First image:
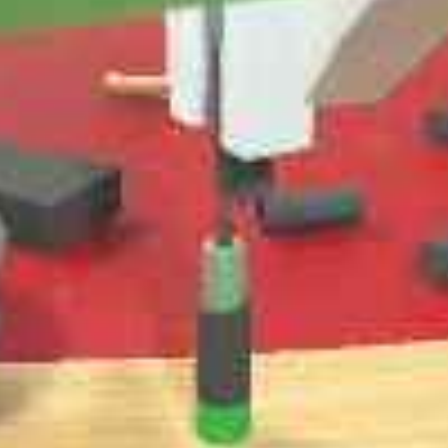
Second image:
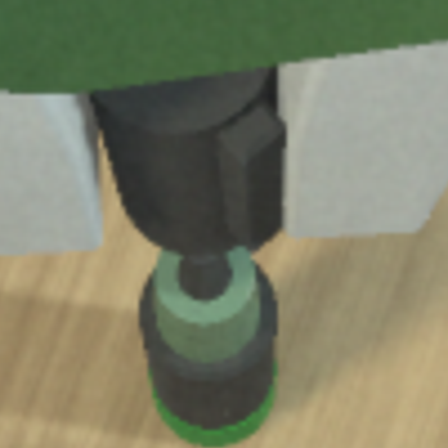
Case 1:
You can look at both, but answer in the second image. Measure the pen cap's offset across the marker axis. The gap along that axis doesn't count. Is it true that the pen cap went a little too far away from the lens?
Yes
